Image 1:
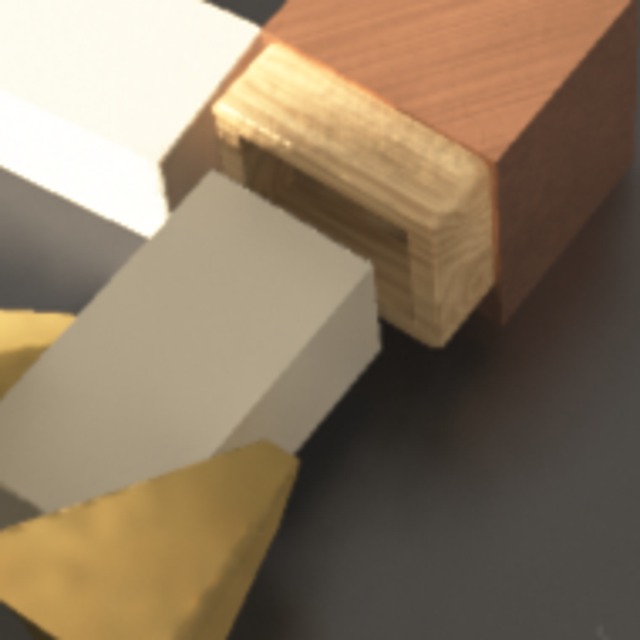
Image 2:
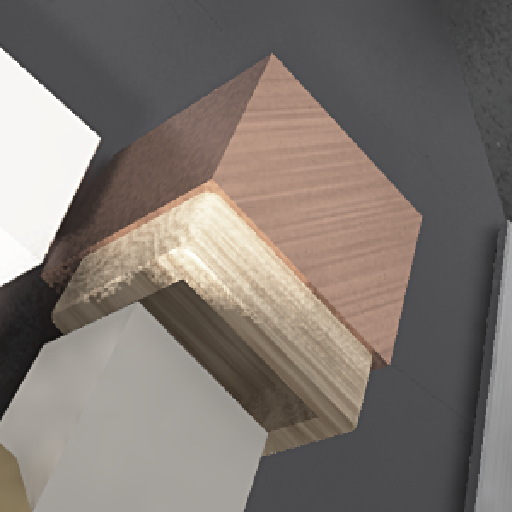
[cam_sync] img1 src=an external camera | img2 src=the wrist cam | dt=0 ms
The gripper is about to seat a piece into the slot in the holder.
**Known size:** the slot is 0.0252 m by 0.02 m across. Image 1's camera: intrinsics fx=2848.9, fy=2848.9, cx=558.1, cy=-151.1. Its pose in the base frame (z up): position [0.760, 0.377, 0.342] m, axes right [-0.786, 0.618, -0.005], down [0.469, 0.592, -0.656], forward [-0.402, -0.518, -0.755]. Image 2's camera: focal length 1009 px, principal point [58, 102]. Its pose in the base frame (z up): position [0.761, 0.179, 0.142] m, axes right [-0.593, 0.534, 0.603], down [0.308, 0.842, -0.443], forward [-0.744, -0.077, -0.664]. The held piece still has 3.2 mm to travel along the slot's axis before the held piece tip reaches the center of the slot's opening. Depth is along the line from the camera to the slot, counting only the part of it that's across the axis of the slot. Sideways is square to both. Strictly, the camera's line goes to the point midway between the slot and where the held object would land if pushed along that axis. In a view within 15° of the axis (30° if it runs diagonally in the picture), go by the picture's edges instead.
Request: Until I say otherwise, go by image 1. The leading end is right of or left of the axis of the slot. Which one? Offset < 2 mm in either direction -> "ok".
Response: ok
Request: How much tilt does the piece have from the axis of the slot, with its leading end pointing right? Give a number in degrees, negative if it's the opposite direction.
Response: 0
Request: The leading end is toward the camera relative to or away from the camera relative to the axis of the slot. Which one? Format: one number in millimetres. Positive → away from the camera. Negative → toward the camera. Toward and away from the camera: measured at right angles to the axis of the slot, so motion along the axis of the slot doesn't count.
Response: 4.8
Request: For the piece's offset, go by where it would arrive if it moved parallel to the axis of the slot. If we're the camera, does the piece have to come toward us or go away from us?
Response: toward us
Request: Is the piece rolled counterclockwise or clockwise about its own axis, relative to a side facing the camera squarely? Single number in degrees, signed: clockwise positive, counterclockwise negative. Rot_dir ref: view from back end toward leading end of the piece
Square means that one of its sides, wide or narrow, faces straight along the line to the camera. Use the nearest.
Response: -24
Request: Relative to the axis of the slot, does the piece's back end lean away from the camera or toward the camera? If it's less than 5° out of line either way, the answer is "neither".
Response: neither
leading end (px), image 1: [298, 257]
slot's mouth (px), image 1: [327, 229]
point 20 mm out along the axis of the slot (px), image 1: [224, 347]
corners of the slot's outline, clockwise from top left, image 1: [238, 133], [407, 232], [415, 323], [252, 225]
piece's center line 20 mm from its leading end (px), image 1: [195, 376]
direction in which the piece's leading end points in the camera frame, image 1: [0.56, -0.63, 0.54]
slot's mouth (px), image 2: [195, 370]
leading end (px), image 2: [153, 385]
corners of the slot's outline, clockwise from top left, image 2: [80, 327], [183, 278], [318, 416], [206, 451]
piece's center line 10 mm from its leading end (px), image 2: [125, 447]
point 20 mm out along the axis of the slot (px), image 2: [142, 500]
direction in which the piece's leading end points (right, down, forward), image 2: [0.40, -0.55, 0.73]
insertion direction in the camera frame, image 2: [0.40, -0.55, 0.73]
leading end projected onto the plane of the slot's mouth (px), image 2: [161, 367]
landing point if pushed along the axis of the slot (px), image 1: [314, 239]
